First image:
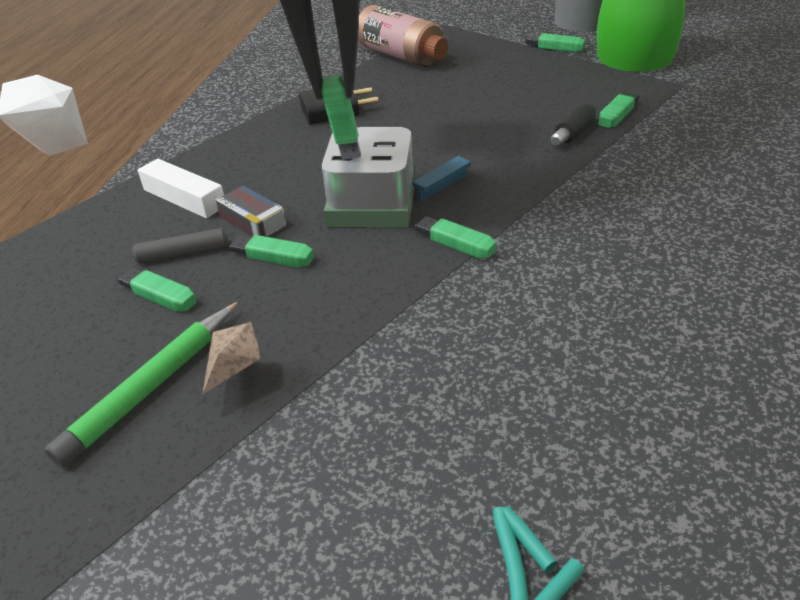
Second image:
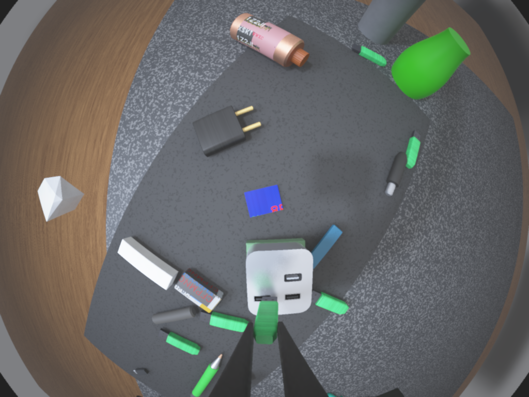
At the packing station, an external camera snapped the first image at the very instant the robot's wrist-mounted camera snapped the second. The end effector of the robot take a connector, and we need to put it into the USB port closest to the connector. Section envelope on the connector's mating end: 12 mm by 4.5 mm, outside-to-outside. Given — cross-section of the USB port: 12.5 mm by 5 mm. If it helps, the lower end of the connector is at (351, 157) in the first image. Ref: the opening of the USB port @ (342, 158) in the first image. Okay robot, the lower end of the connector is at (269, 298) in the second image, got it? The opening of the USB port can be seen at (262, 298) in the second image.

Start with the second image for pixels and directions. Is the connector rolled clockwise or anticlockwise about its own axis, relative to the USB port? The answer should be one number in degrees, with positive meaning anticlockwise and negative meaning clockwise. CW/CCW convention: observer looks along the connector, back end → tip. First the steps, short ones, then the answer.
Across its tip, its midline runs from (262, 298) to (277, 298)
Matched to the USB port, that would run from (262, 298) to (277, 298)
So it's rolled about 0°
=> 0
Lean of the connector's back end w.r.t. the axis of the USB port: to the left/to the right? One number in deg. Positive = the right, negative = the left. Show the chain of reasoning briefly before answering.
Tip at (269, 298)
50 mm back along its center line: (264, 337)
If it were straight, that would be at (276, 337)
The difference has a component of 11.4 px to the left
At about 1.74 px/mm, that's 11.4 / 1.74 = 6.6 mm
Its back end leans asin(6.6 / 50) = 8° that way, so its tip points to the right
=> -8
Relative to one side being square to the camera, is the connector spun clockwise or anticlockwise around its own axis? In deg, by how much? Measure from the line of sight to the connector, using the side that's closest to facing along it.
Anticlockwise, 7°
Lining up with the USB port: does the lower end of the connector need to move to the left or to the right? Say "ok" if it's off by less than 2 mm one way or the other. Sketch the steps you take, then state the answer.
Tip at (269, 298), USB port at (262, 298)
Gap along the axis ≈ 0.9 mm
Pushed straight in, it lands at (269, 298)
Its miss has a component of 7.8 px to the right
Scale that way ≈ 1.24 px/mm
Offset = 7.8 / 1.24 = 6.3 mm
=> Left
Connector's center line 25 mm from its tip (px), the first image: (342, 120)
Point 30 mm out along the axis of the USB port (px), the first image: (336, 113)
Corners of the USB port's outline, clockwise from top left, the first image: (332, 156), (352, 156), (351, 160), (331, 160)
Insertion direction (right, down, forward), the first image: [0.05, 0.76, 0.65]
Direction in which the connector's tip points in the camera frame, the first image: [0.18, 0.75, 0.63]
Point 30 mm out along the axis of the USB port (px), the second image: (263, 318)
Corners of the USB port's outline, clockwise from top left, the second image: (254, 296), (269, 295), (269, 300), (254, 301)
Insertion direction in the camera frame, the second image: [-0.05, 0.01, 1.00]
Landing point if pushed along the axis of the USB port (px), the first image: (351, 158)
